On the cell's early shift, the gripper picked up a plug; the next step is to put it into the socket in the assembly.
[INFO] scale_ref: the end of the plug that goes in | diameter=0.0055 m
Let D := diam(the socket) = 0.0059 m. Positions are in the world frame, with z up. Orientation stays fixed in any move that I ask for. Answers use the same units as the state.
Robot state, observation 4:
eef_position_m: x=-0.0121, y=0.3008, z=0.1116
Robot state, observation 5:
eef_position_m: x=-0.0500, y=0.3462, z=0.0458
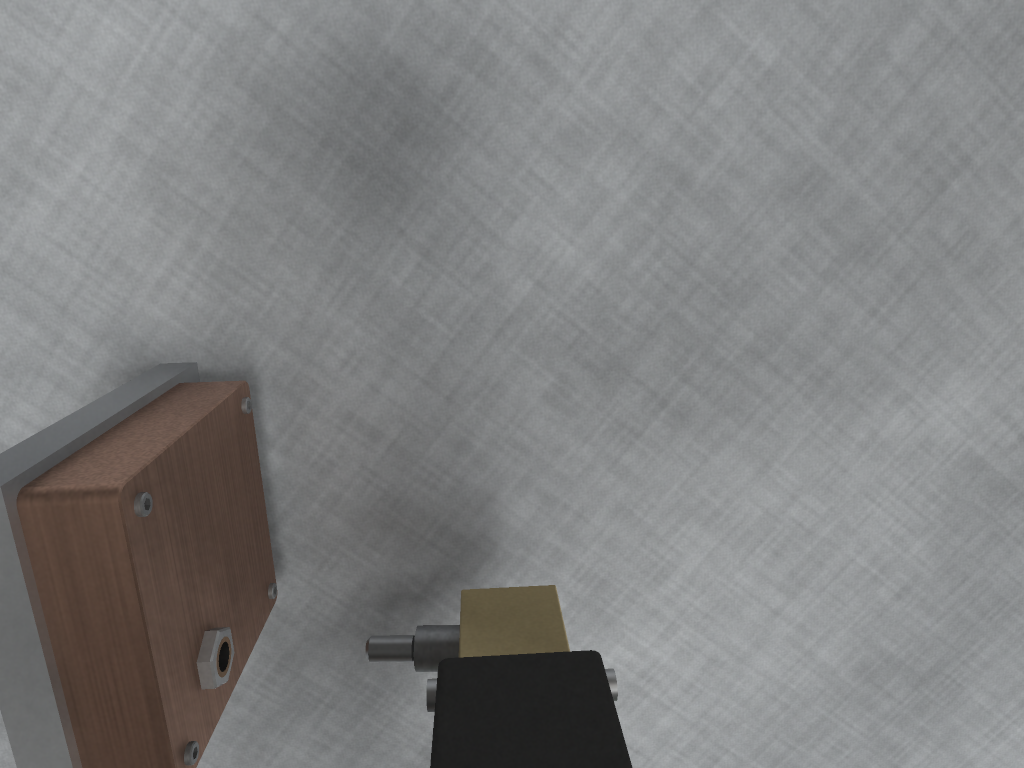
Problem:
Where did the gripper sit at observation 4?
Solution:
x=-0.0121, y=0.3008, z=0.1116
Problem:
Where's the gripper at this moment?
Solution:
x=-0.0500, y=0.3462, z=0.0458
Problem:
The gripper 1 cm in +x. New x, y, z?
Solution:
x=-0.0400, y=0.3462, z=0.0458
